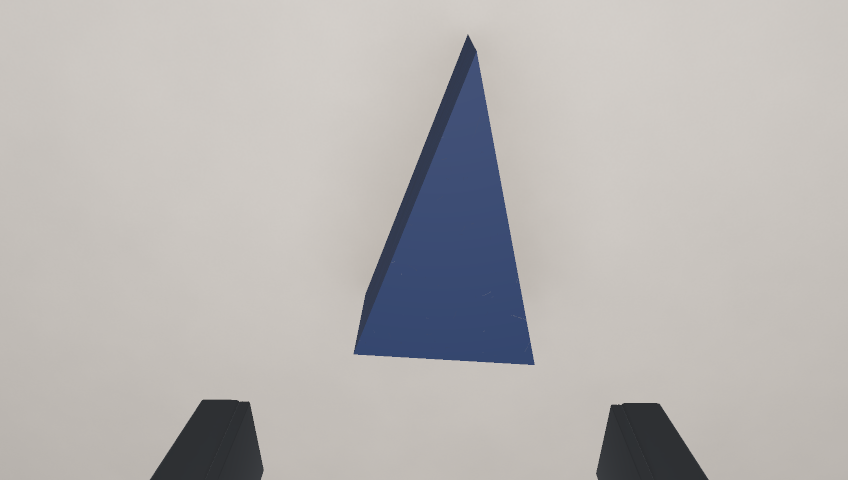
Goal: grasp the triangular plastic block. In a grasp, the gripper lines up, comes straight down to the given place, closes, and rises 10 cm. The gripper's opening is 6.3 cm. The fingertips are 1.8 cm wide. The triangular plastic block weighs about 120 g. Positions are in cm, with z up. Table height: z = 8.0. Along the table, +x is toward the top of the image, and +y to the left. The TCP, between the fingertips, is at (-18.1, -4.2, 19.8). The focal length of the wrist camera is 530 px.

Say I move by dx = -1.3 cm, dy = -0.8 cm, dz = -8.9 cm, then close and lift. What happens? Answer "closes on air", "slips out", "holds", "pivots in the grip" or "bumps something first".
holds
